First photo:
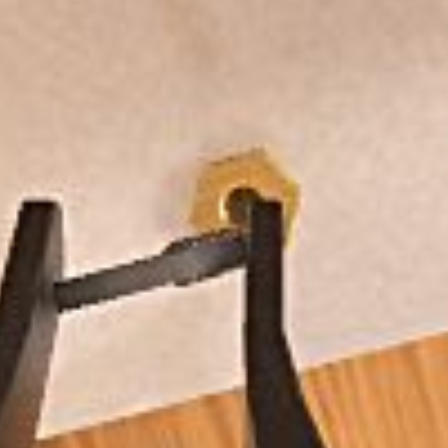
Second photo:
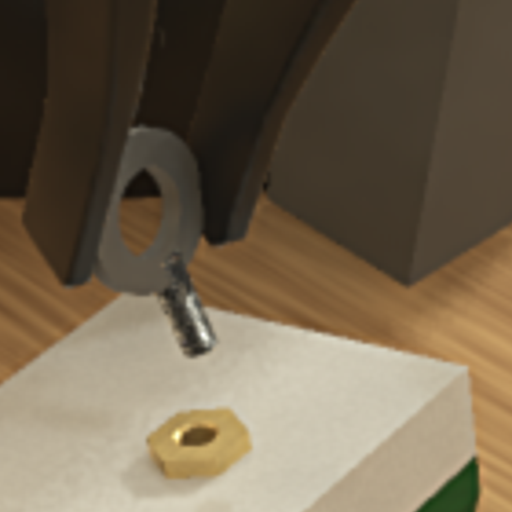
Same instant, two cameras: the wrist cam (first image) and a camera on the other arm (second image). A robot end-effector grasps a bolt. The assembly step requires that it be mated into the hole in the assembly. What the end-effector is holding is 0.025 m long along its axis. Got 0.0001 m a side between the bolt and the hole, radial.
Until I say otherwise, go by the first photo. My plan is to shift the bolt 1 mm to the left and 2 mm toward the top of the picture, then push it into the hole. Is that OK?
No. Swing the bolt's back end 11.1° to the right and 2.5° toward the bottom of the picture, pivoting on its tip. Then make that move, and guide it straight in.
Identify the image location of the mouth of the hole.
x=243, y=207
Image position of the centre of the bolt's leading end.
x=232, y=248
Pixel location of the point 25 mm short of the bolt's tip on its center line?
x=107, y=284
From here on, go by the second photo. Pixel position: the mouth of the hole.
x=197, y=434
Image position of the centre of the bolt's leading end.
x=200, y=347
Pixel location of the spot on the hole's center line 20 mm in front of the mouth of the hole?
x=164, y=270
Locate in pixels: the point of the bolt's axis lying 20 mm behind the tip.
x=130, y=188
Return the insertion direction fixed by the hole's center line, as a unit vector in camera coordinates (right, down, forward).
[0.22, 0.77, 0.60]
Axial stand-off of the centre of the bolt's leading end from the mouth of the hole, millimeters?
11 mm
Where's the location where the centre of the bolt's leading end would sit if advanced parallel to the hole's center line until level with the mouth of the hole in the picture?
x=217, y=436
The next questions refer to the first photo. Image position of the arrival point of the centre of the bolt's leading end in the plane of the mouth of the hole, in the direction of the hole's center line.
x=255, y=229
